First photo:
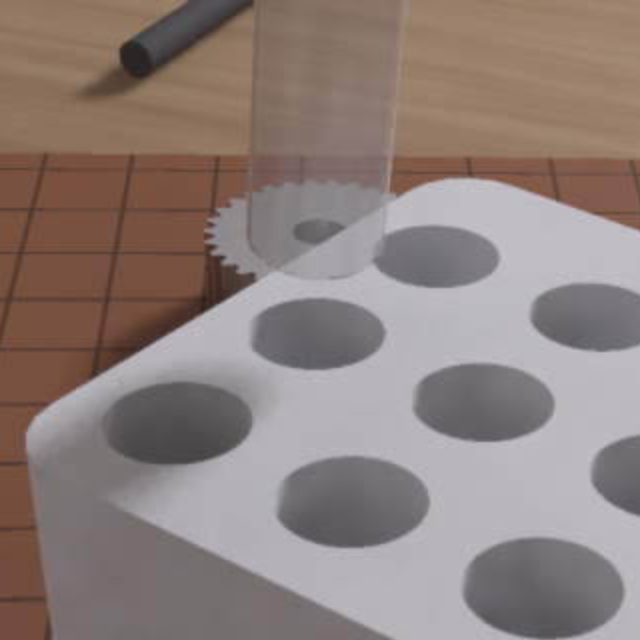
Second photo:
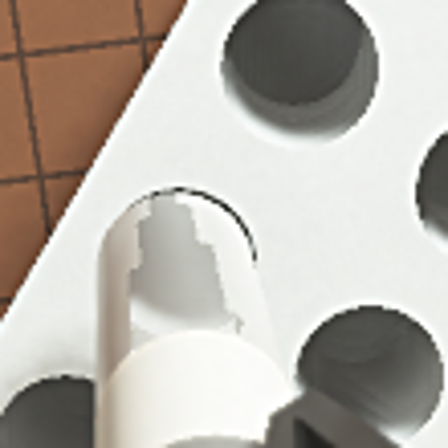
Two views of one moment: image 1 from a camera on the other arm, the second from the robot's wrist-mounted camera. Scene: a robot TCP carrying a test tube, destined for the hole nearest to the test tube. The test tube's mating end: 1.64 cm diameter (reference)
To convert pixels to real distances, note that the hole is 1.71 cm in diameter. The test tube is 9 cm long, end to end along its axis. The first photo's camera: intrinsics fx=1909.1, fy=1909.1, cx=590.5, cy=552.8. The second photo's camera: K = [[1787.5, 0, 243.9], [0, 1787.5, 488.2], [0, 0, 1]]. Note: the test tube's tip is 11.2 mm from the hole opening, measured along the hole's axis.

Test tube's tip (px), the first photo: (315, 244)
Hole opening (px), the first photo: (316, 333)
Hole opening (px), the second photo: (180, 264)
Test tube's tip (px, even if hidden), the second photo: (174, 267)
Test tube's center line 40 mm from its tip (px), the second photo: (193, 405)
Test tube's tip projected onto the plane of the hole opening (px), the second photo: (179, 246)
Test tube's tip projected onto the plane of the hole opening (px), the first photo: (317, 324)
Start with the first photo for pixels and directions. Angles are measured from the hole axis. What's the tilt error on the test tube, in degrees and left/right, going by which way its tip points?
4° left
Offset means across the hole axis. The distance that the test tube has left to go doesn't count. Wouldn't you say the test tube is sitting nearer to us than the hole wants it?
No
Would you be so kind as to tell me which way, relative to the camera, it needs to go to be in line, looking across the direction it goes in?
Toward the camera
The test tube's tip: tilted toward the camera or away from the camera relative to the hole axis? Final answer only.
Away
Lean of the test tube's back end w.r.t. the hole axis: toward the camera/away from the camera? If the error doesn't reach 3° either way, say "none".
Toward
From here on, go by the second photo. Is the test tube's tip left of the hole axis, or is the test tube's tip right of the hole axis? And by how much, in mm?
0 mm
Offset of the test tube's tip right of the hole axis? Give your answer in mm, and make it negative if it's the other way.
0
